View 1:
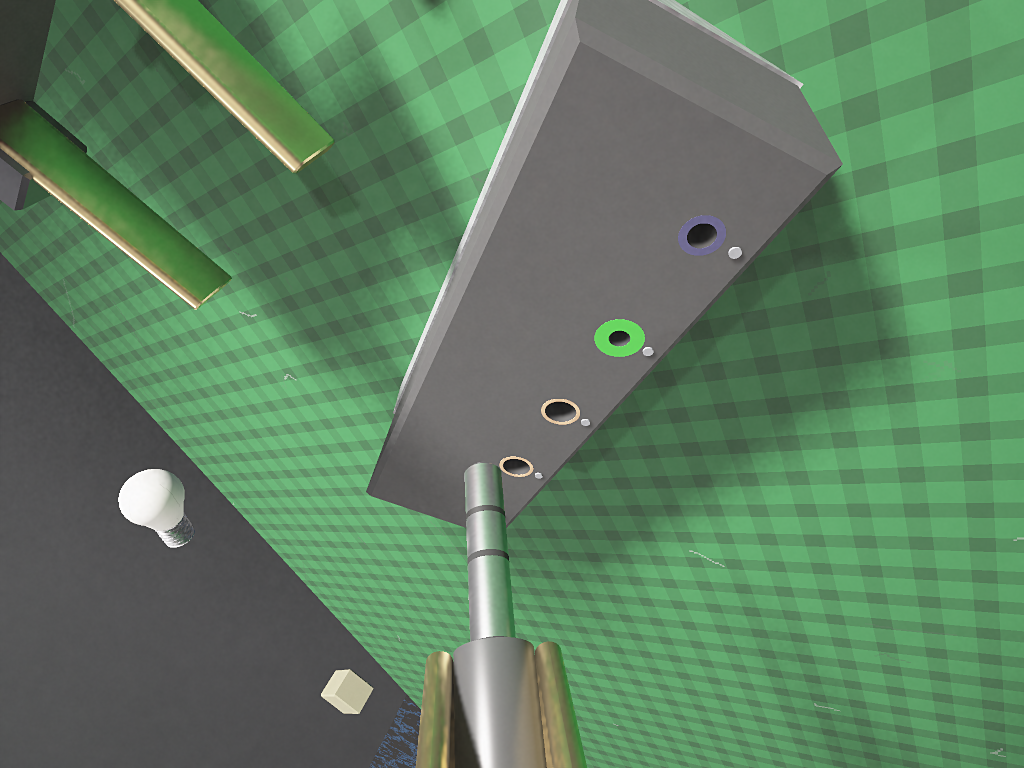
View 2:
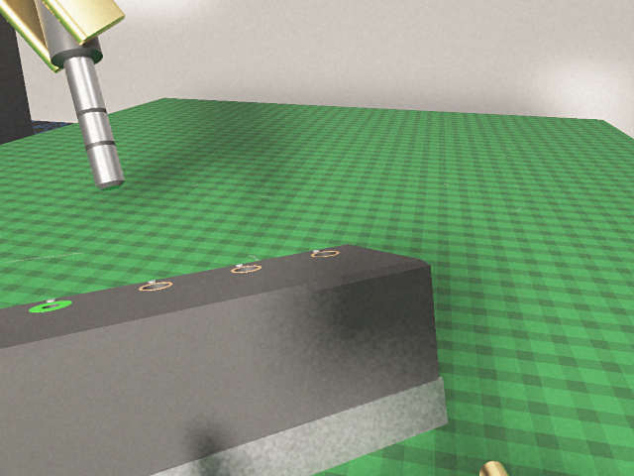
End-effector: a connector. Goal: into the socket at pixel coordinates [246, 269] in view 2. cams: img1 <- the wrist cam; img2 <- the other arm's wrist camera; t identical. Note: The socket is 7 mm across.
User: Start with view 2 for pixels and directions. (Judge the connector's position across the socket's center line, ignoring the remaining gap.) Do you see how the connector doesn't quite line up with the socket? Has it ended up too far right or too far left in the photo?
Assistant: It's ended up too far left.
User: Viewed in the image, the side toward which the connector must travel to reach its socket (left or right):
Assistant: Right
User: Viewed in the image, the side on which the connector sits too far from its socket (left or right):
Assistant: Left
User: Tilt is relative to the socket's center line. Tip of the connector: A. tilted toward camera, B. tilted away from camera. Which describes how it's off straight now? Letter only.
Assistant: A
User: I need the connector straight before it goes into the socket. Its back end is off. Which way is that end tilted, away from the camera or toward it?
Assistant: Away from the camera.
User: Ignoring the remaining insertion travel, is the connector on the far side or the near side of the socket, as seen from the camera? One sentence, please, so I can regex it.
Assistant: It is on the near side.
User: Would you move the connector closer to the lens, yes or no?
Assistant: No
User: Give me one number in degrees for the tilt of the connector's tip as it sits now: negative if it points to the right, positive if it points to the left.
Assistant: -7°
